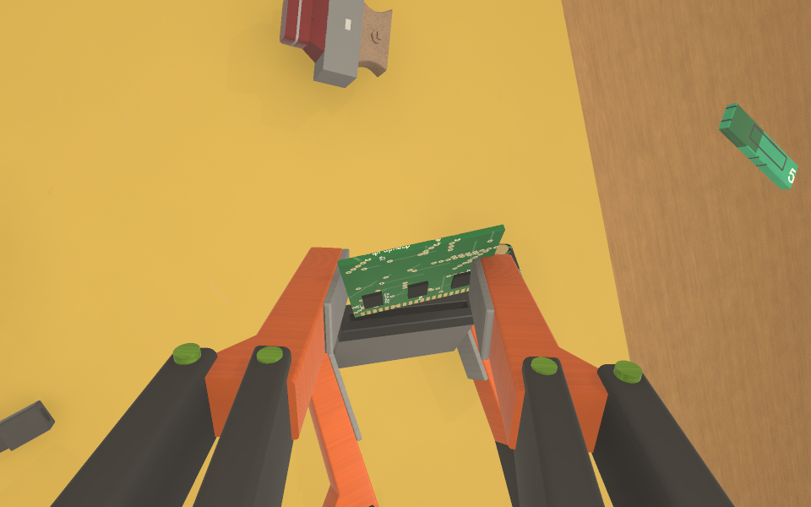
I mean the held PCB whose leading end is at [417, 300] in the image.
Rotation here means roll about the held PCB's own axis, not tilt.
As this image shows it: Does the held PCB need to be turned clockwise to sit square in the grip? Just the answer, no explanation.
Yes

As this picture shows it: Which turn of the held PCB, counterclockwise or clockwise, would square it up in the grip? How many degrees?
Clockwise, 15.9 degrees

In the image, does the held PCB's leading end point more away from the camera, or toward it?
Away

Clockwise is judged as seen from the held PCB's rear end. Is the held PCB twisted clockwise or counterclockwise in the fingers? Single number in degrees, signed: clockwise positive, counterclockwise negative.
-15.9
